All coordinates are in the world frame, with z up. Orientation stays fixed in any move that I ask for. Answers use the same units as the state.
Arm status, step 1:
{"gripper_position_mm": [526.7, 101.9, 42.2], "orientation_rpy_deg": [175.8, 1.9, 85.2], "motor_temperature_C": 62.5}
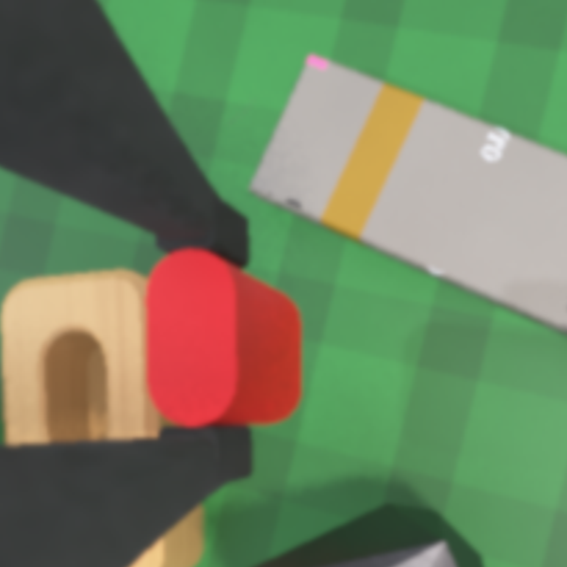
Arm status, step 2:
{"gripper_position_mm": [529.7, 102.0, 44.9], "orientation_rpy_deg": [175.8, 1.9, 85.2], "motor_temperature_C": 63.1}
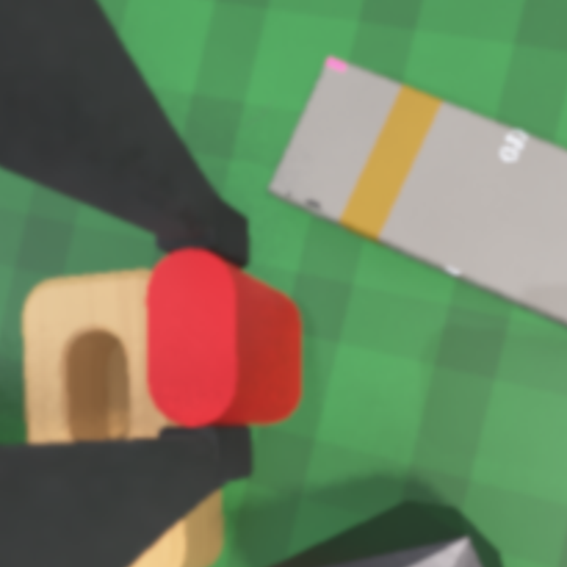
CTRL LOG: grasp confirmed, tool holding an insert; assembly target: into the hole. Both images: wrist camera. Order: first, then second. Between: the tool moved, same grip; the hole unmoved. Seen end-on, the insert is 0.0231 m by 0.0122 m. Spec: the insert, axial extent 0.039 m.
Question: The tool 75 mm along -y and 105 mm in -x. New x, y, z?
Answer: [424.7, 27.0, 44.9]
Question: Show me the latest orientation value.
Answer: [175.8, 1.9, 85.2]
